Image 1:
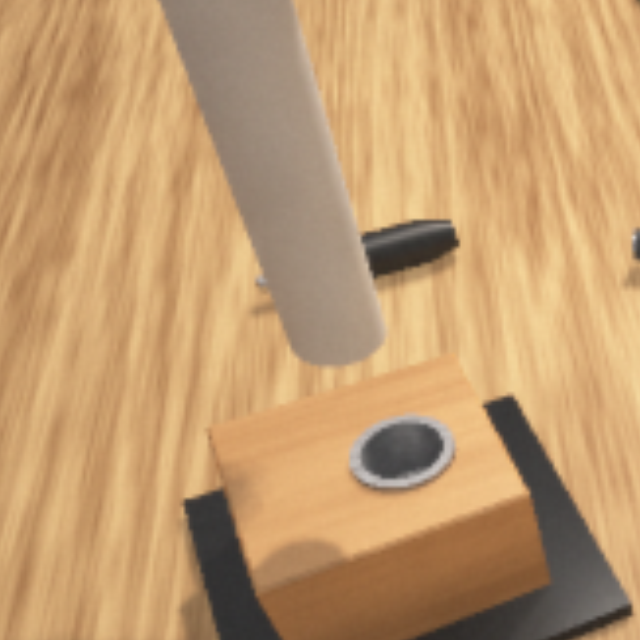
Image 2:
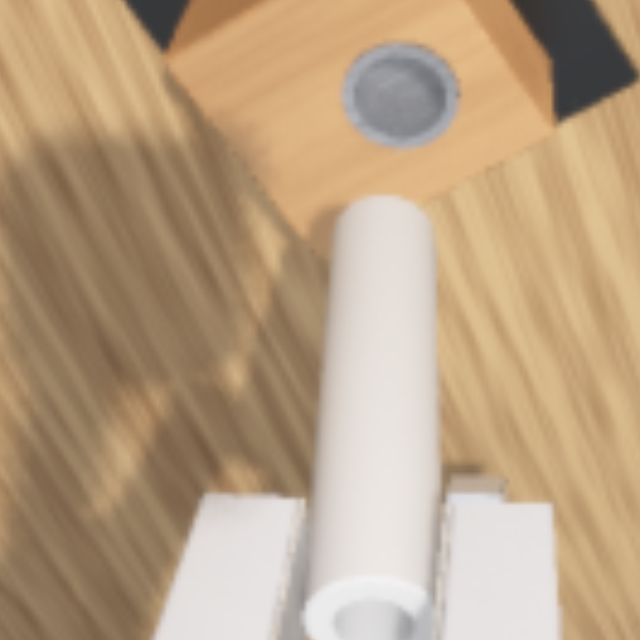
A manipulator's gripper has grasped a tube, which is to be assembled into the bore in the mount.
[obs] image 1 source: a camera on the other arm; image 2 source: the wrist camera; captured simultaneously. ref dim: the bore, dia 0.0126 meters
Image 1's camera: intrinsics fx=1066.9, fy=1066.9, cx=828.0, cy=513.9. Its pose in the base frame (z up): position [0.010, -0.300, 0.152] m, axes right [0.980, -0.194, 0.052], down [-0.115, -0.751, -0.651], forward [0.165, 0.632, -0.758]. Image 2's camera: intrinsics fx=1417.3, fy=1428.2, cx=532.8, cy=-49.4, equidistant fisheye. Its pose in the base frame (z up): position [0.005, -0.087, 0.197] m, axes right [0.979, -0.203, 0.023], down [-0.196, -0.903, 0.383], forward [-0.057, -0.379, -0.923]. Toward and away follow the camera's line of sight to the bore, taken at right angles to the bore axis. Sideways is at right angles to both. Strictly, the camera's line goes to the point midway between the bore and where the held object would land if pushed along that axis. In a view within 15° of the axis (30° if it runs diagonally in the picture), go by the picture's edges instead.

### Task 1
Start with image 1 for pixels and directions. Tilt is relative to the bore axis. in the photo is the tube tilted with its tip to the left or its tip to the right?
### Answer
left

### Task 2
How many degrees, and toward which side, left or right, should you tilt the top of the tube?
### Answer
2 degrees, left
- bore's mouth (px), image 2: (400, 97)

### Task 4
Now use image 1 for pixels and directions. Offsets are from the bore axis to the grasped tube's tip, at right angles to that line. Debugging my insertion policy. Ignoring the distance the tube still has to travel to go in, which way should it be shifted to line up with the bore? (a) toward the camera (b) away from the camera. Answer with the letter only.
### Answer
b
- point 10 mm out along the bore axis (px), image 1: (385, 403)

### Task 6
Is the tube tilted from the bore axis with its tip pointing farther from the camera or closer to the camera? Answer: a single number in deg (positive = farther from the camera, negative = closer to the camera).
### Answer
2

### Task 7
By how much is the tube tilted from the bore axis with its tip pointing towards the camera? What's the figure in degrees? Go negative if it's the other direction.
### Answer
-2
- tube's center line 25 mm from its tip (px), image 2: (379, 372)
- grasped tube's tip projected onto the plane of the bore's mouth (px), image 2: (397, 127)
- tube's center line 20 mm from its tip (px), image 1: (297, 210)
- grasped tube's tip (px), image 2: (383, 238)
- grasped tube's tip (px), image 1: (338, 336)
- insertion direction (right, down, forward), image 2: [-0.02, -0.38, 0.92]
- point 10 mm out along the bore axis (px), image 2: (395, 134)
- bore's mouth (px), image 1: (402, 450)
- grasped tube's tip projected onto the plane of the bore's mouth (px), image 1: (390, 471)
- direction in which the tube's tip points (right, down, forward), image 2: [-0.07, -0.40, 0.92]

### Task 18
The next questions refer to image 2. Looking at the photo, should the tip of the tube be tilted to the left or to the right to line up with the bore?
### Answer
To the right.

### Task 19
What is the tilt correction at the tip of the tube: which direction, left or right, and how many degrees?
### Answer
Right, 3°
